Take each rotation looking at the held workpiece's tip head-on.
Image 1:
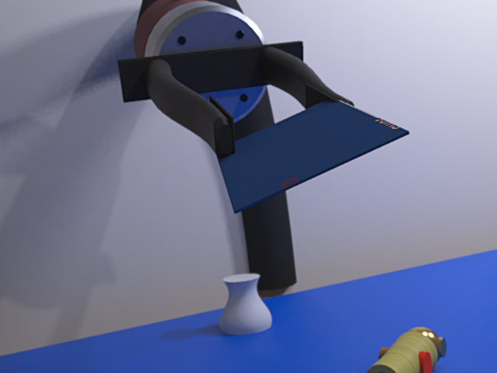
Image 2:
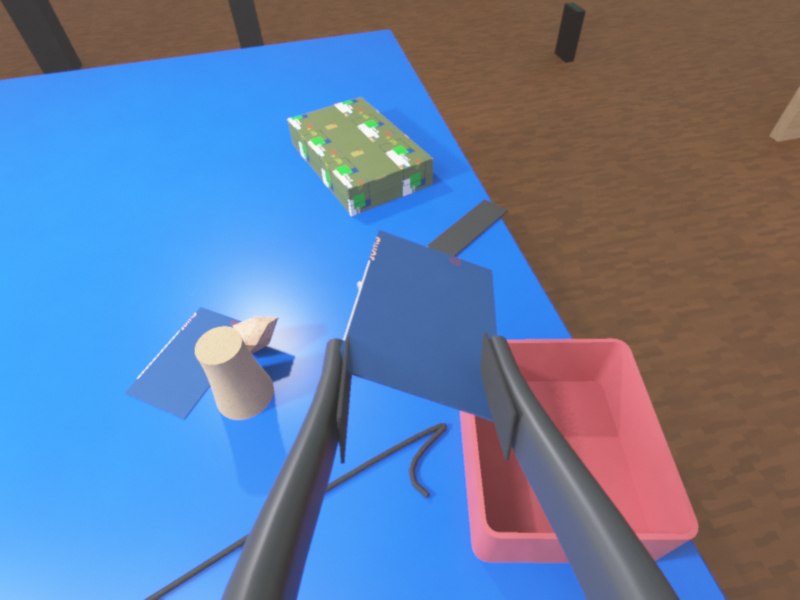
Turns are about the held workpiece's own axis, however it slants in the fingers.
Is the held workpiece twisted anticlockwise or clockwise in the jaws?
anticlockwise
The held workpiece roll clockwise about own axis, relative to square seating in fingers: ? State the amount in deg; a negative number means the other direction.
-18
